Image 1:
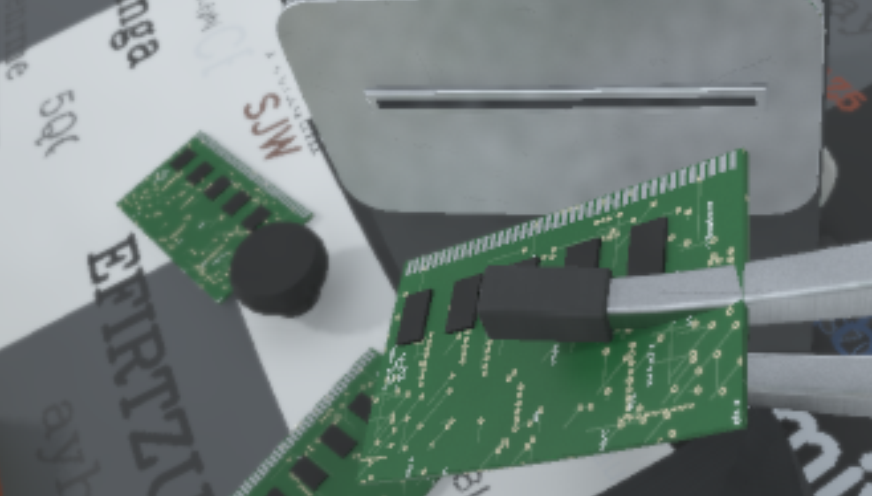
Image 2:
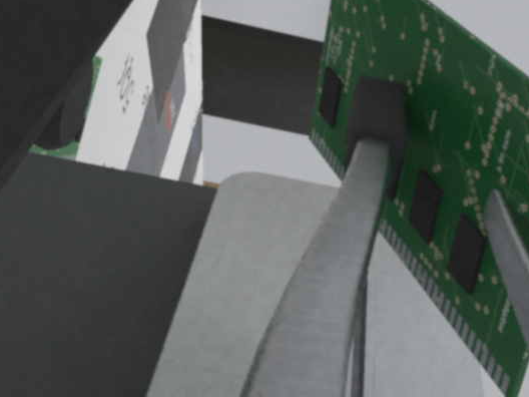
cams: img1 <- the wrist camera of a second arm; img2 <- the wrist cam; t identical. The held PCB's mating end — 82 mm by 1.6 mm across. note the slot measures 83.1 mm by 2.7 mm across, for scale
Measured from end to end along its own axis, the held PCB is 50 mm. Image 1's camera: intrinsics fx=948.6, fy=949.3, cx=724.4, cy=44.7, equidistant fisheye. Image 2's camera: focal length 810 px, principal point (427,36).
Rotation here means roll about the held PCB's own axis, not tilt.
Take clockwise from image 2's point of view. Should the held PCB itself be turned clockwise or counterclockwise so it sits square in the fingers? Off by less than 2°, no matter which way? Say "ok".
clockwise
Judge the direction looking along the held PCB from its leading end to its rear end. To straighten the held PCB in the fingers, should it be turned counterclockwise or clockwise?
counterclockwise
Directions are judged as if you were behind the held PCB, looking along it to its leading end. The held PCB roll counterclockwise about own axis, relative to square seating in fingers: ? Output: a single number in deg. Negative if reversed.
+28
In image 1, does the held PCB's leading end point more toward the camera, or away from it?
away
